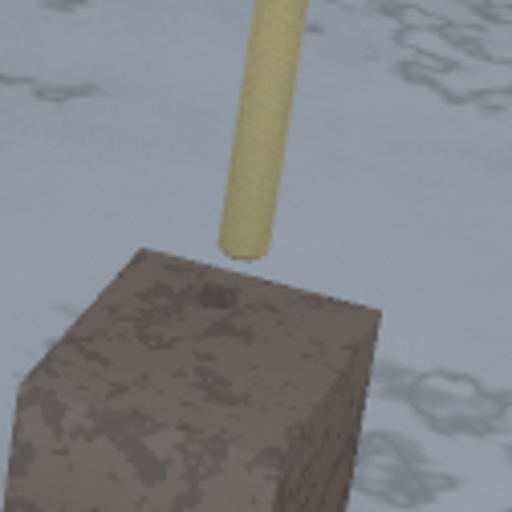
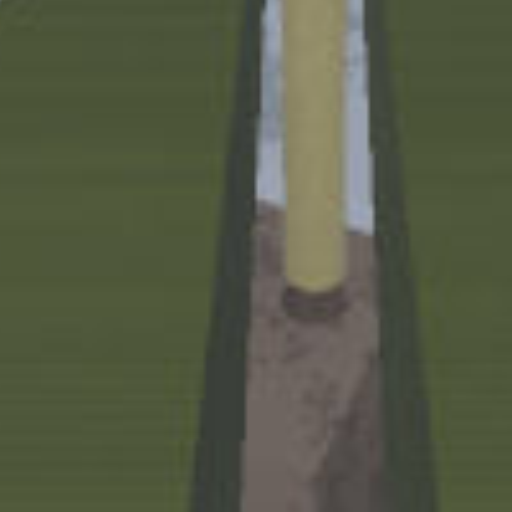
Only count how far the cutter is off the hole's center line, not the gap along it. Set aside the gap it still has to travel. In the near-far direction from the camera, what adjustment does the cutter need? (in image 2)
Move it farther from the camera.
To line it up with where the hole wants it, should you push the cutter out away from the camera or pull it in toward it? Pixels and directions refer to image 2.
Push out
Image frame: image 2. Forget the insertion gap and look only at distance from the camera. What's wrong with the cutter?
Too close to the camera.
